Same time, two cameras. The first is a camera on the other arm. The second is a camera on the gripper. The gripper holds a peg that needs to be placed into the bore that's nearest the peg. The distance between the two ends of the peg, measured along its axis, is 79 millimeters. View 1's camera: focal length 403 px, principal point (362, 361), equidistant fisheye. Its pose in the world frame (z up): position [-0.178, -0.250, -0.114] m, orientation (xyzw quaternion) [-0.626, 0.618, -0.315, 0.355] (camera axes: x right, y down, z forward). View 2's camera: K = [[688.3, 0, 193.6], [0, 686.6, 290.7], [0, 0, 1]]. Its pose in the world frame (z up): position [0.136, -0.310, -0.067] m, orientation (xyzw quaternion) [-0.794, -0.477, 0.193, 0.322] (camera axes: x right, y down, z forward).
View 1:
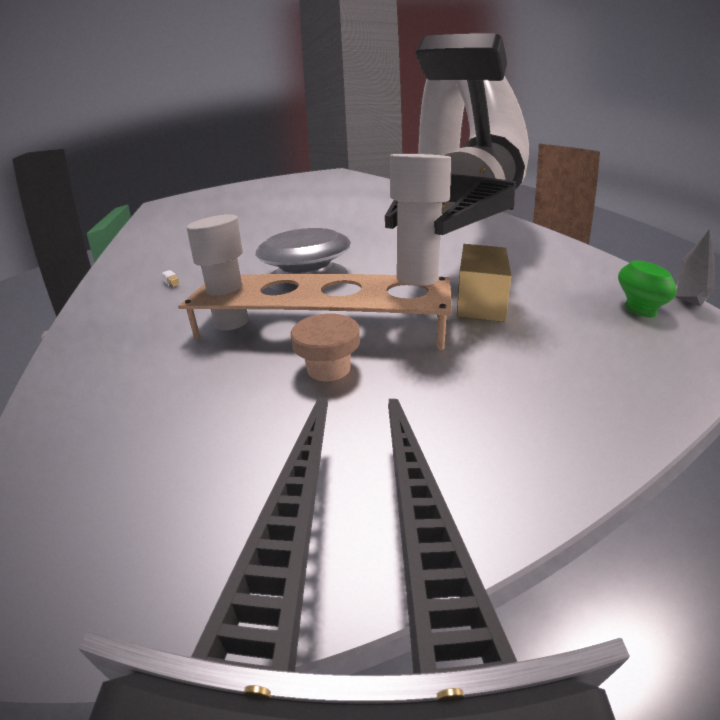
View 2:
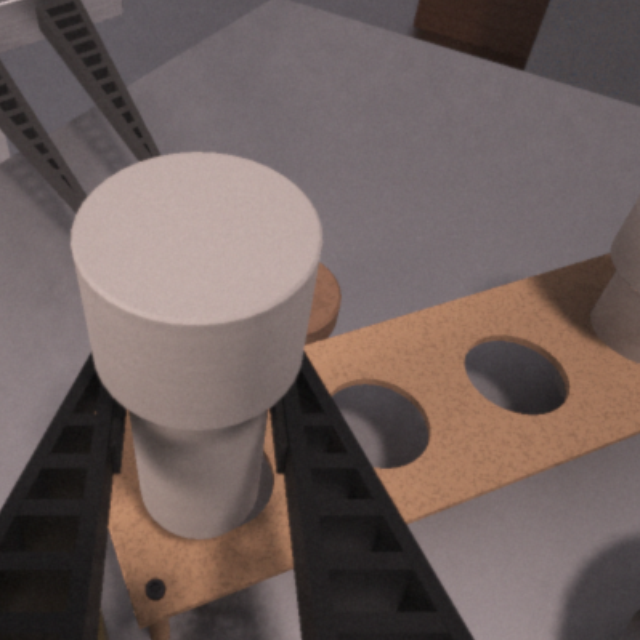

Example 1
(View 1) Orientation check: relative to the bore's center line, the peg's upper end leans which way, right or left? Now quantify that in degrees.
1.4° right
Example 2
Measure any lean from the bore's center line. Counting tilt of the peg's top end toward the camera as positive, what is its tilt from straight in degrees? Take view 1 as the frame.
-1.5°
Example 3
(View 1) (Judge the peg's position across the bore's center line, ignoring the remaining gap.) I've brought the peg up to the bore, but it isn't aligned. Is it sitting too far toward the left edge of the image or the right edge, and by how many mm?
The right edge, 6.2 mm
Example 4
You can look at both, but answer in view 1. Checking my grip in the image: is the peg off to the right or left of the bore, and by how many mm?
Right, 6.2 mm
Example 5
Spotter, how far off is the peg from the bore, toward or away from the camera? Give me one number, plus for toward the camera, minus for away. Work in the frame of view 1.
-3.1 mm
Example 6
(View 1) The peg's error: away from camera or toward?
Away from the camera.
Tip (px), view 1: (417, 278)
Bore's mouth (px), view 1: (407, 289)
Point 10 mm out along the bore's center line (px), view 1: (407, 275)
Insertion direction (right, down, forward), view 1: [0.05, 0.83, 0.55]
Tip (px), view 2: (199, 481)
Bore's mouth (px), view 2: (217, 475)
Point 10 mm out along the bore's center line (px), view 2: (218, 454)
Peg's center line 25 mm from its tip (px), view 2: (198, 423)
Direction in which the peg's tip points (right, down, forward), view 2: [0.01, 0.67, 0.74]
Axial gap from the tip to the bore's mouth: 7.0 mm
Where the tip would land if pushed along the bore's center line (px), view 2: (199, 495)
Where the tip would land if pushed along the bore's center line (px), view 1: (417, 287)
